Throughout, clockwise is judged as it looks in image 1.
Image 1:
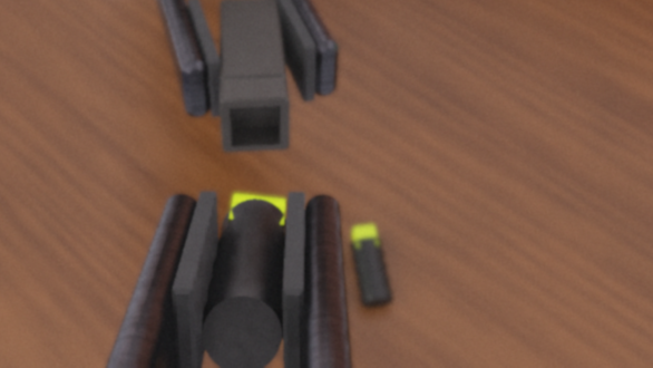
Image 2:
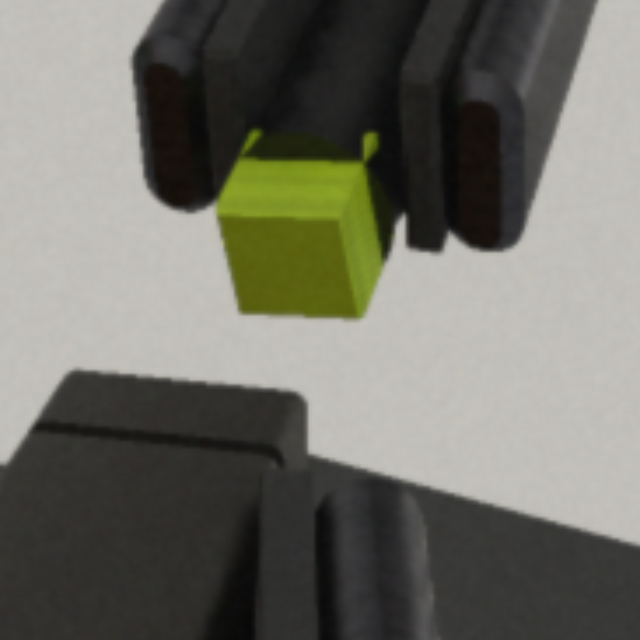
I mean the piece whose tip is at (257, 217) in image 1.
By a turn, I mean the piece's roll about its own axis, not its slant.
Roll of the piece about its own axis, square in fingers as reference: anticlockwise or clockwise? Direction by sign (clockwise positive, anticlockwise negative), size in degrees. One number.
+7
